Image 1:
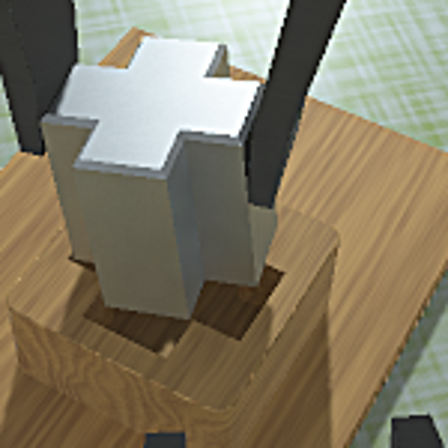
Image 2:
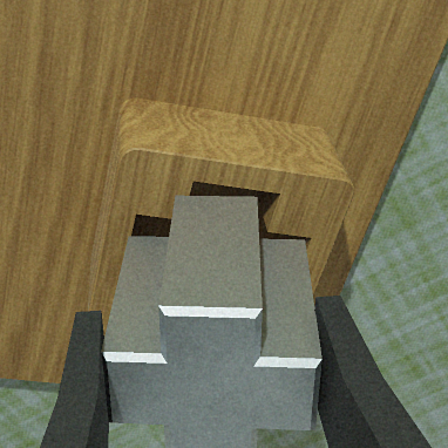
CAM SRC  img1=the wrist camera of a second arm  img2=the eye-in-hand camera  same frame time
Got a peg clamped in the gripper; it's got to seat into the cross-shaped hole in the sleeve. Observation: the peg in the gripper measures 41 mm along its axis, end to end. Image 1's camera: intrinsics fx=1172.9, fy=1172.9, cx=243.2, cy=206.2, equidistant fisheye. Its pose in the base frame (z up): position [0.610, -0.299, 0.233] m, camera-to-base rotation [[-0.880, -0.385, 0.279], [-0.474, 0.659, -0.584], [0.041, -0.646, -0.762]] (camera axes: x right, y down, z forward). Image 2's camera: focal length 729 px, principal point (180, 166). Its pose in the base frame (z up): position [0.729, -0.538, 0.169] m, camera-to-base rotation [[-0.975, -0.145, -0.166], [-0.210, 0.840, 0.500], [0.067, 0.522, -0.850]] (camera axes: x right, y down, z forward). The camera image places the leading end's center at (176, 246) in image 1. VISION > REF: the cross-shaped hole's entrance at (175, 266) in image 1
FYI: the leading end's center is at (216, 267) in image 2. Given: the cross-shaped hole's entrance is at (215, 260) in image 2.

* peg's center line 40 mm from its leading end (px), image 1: (153, 101)
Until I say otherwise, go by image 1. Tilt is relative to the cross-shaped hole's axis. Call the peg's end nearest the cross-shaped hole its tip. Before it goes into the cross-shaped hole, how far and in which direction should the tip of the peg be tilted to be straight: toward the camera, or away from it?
6° away from the camera
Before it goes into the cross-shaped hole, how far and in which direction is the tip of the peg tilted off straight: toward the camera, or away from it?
6° toward the camera
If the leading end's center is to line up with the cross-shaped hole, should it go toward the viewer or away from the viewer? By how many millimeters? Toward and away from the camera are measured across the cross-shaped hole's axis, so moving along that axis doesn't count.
toward, 1.8 mm
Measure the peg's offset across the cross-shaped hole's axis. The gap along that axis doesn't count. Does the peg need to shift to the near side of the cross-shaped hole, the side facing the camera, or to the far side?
near
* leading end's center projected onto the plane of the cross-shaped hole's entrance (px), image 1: (176, 259)
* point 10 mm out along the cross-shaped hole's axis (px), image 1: (175, 237)
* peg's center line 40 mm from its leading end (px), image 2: (210, 392)
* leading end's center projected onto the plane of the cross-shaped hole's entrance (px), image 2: (214, 254)
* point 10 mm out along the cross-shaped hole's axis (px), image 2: (219, 287)
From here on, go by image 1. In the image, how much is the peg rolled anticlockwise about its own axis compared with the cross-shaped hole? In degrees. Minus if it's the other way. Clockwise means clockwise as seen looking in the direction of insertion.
13
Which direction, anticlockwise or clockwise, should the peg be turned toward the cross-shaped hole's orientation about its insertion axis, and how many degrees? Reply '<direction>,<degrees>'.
clockwise,13
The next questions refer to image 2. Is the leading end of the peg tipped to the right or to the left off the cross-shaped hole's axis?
right
